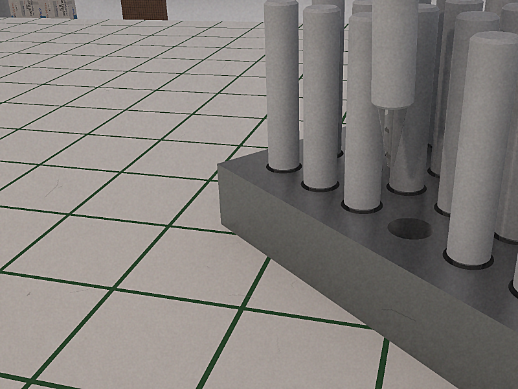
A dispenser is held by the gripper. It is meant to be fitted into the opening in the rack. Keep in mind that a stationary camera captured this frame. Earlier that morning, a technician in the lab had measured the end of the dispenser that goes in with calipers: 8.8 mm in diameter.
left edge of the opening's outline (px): (387, 226)
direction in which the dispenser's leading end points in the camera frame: [0.07, 0.89, 0.44]
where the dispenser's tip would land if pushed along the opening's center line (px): (387, 225)

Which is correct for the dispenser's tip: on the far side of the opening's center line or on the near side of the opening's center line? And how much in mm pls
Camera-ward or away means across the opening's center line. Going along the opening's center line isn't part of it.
far side, 1 mm

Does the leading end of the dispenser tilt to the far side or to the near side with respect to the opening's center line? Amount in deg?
far side, 1°
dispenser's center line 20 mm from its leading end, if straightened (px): (394, 102)

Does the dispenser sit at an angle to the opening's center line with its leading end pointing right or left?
right

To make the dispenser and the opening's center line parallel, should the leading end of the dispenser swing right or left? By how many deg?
left, 2°
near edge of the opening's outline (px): (410, 239)
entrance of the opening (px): (410, 228)
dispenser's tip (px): (390, 166)
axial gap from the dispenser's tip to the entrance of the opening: 20 mm
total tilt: 2°
